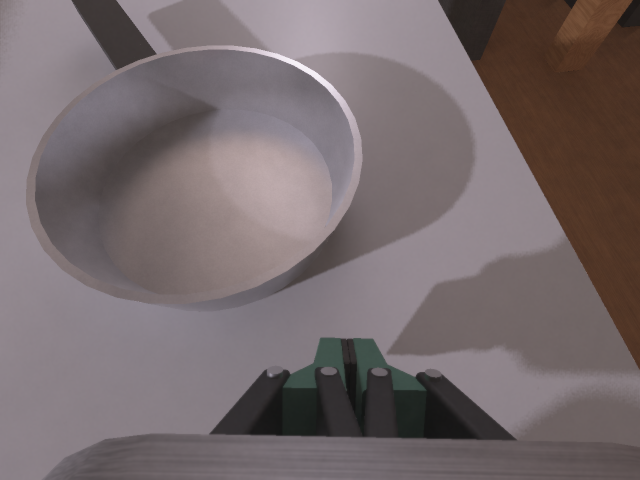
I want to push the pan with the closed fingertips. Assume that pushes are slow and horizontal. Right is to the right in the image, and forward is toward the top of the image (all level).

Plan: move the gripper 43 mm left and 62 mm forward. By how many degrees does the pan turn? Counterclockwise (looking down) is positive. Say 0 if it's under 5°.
0
